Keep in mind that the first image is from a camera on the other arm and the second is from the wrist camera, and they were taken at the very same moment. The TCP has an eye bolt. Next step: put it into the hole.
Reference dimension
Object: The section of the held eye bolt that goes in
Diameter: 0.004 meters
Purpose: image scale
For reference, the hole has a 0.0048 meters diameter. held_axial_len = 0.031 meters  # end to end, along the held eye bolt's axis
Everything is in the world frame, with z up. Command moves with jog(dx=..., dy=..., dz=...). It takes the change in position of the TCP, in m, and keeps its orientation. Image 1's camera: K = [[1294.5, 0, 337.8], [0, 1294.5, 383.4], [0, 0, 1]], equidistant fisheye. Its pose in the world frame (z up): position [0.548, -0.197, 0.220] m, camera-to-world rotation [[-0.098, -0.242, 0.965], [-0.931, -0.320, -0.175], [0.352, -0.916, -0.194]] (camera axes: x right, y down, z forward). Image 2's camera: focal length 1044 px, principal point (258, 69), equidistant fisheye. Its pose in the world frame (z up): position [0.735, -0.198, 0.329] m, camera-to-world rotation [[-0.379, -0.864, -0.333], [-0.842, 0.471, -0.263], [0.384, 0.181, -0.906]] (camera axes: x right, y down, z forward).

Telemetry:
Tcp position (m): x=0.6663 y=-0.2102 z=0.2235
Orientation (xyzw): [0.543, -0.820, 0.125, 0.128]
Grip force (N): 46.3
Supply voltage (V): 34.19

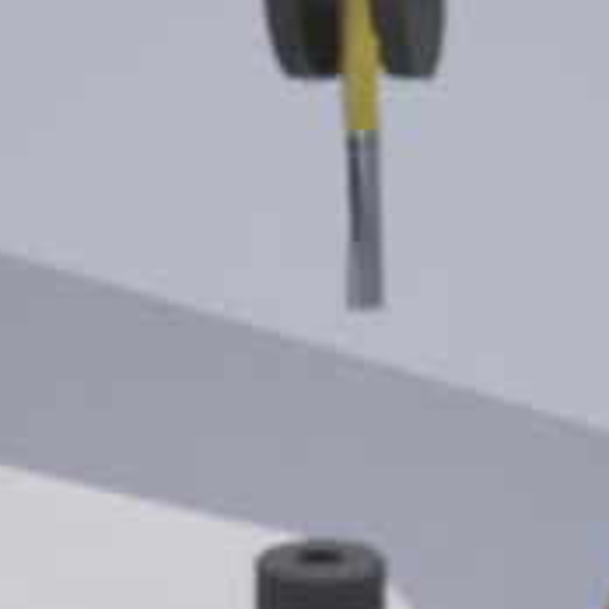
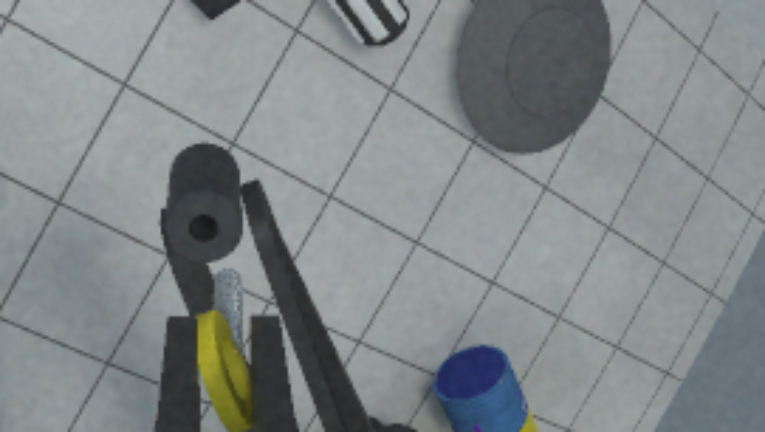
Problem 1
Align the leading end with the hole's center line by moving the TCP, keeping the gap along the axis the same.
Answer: jog(dx=-0.0010, dy=0.0041, dz=-0.0014)
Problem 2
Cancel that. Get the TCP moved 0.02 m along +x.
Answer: jog(dx=0.0200, dy=0.0000, dz=0.0000)
